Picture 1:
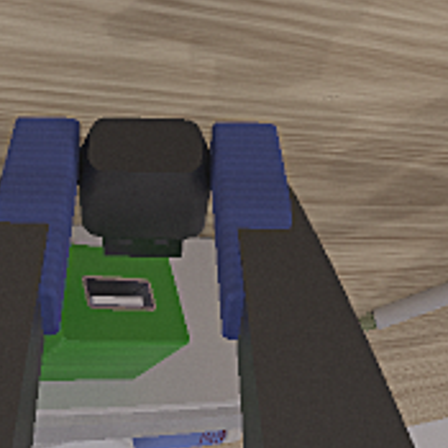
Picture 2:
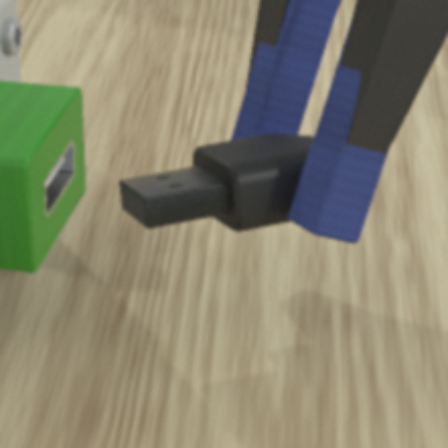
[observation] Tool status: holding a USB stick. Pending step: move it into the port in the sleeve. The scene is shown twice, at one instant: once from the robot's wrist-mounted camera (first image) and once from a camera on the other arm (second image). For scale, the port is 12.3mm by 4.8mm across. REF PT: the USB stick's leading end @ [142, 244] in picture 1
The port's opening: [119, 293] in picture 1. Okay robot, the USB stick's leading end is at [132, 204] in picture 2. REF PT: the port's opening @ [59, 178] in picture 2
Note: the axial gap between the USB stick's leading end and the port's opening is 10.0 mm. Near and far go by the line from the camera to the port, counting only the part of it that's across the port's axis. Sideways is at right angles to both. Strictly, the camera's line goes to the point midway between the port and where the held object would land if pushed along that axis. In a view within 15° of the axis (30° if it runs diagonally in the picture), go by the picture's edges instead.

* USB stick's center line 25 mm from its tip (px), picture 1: [145, 161]
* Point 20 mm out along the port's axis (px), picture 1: [191, 234]
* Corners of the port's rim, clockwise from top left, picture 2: [71, 143], [73, 173], [46, 214], [44, 183]
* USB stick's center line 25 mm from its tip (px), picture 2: [299, 172]
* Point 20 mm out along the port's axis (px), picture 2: [201, 192]
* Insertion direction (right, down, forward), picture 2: [-0.95, -0.13, 0.29]
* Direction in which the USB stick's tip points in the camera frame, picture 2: [-0.97, 0.19, -0.18]
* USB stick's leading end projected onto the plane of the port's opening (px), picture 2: [63, 196]
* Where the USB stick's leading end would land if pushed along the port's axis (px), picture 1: [109, 273]

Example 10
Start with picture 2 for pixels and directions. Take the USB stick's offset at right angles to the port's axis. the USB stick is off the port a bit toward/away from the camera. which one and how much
away, 2.7 mm

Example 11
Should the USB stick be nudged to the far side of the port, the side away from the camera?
No

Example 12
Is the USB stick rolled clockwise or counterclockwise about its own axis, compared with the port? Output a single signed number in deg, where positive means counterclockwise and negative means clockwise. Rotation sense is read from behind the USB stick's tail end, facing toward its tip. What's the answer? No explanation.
-14

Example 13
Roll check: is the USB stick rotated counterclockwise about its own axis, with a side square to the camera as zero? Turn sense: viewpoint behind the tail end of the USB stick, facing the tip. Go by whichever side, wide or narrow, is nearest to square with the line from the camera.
Yes

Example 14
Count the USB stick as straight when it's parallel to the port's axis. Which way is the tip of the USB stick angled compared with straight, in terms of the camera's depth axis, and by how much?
Toward the camera, 29°

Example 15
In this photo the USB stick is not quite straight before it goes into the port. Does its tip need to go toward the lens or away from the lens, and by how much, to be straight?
Away from the lens, 29°

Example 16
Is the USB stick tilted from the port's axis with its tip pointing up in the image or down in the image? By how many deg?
Down, 16°

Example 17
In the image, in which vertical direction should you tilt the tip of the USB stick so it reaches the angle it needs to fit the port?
Up

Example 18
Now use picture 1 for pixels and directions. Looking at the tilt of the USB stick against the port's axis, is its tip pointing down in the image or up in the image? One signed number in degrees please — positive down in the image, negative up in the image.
18

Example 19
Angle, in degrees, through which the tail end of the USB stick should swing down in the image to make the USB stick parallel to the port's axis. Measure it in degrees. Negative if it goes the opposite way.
18

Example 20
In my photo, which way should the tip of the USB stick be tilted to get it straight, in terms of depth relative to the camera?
Toward the camera

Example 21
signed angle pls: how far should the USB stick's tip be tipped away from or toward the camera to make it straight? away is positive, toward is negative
-28°
